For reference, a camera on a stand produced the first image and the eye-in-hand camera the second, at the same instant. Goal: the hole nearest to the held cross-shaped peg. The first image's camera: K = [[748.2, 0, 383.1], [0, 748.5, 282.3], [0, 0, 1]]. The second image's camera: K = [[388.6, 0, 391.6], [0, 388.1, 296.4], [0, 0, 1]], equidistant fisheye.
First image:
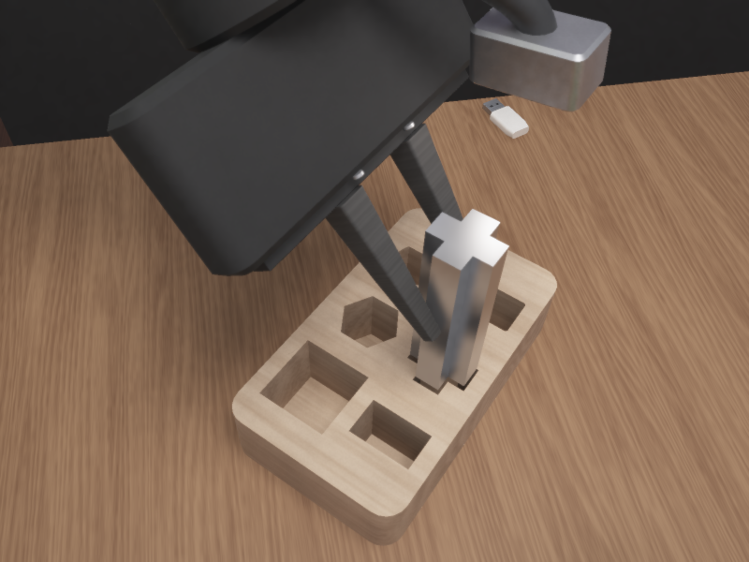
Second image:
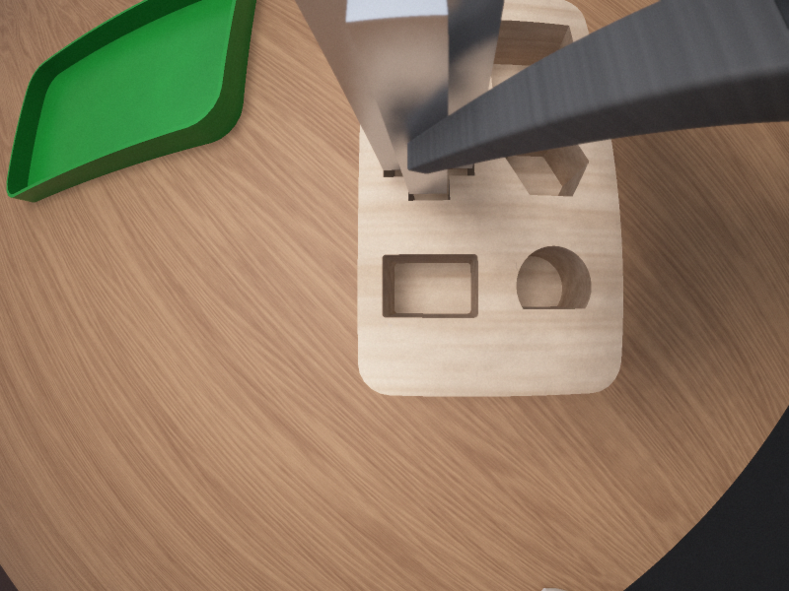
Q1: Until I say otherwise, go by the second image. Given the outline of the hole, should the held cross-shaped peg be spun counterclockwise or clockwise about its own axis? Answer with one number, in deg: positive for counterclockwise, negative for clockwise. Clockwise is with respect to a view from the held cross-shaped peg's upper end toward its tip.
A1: 0.0

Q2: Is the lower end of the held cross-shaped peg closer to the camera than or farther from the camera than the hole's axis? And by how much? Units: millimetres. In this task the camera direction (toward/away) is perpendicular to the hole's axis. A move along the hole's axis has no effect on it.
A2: 0.5 mm farther

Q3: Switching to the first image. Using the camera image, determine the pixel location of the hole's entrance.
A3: [442, 363]

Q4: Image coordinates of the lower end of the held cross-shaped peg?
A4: [443, 360]

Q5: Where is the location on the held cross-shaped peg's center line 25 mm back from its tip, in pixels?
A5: [449, 331]

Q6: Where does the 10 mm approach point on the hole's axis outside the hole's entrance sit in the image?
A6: [444, 352]

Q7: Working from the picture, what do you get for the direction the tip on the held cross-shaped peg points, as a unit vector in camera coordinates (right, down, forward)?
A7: [-0.04, 0.62, 0.78]

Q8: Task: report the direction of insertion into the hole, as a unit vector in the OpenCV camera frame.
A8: [-0.04, 0.62, 0.79]

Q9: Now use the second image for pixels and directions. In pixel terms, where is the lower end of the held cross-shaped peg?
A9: [427, 152]

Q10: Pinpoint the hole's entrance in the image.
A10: [428, 157]

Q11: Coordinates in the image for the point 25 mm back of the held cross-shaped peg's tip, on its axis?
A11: [423, 121]

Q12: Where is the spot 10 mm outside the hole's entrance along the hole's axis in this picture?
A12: [427, 146]

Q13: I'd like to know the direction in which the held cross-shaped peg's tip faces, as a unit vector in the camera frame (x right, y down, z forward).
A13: [0.13, 0.00, 0.99]

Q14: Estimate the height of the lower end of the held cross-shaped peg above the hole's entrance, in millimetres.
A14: 3.6

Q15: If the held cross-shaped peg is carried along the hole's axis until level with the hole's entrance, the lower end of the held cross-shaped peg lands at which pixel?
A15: [427, 155]

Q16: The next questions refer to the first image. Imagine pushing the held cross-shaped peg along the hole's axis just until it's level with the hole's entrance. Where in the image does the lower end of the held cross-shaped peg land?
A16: [442, 364]
